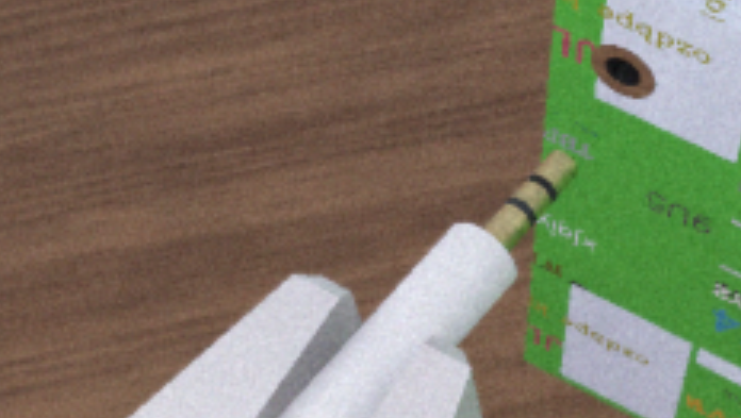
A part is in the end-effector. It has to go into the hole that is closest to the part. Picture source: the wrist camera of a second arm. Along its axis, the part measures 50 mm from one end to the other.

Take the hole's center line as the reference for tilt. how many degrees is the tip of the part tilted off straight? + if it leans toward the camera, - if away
+2°

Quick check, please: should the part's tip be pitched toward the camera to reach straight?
No

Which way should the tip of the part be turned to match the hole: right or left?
Left

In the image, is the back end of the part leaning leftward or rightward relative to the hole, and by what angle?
Leftward, 6°

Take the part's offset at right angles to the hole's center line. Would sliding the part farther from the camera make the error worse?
Yes

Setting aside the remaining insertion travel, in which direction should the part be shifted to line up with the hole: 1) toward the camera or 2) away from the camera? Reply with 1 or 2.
1

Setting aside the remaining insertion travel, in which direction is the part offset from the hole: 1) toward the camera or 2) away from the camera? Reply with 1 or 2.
2
